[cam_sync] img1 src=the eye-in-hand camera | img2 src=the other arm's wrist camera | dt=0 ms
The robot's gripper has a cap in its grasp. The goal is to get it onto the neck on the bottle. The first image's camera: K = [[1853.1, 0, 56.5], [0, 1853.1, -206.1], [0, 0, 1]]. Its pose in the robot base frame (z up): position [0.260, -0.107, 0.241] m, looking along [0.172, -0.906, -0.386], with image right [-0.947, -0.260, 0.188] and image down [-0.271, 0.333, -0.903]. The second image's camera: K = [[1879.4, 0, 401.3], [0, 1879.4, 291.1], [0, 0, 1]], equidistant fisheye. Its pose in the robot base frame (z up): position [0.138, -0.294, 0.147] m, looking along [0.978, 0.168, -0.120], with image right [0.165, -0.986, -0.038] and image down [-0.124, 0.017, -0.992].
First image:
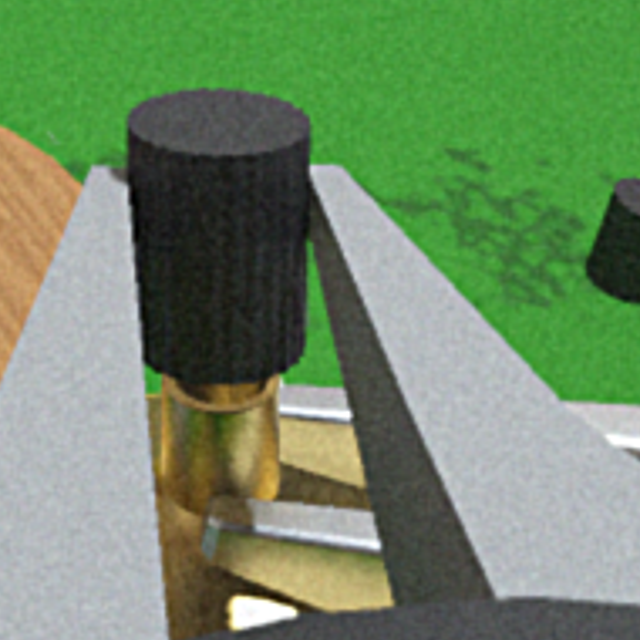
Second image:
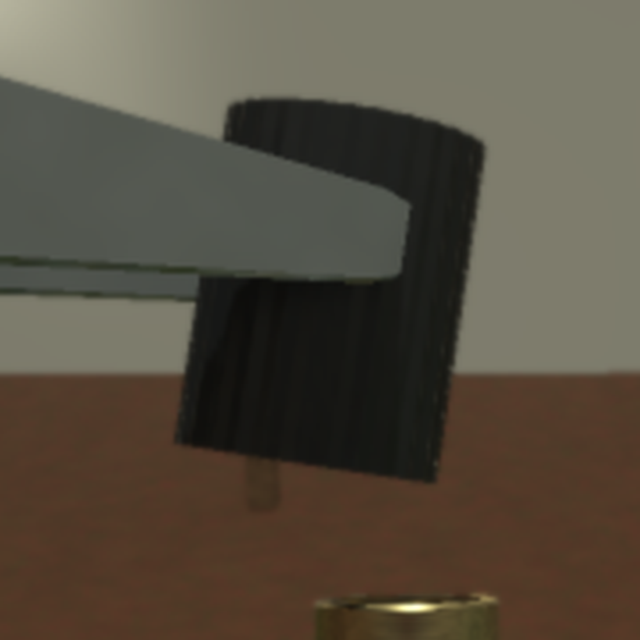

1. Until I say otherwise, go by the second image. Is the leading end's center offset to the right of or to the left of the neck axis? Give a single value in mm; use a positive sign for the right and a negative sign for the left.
-7
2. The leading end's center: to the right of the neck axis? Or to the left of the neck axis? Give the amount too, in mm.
7 mm left
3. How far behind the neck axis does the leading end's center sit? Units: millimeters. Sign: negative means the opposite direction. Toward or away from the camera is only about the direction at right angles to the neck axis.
1
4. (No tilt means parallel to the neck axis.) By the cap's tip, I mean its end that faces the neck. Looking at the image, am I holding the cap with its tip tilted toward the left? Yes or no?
Yes
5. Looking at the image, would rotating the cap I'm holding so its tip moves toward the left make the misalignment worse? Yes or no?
Yes
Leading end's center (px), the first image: (215, 340)
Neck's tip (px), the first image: (220, 373)
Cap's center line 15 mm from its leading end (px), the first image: (217, 203)
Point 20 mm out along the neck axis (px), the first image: (221, 214)
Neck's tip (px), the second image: (406, 599)
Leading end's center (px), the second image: (304, 464)
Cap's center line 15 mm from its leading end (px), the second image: (337, 252)
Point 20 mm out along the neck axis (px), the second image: (403, 312)
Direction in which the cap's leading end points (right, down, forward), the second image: [-0.15, 0.98, -0.09]
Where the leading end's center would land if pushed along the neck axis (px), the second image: (306, 600)
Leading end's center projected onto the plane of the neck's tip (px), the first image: (215, 416)
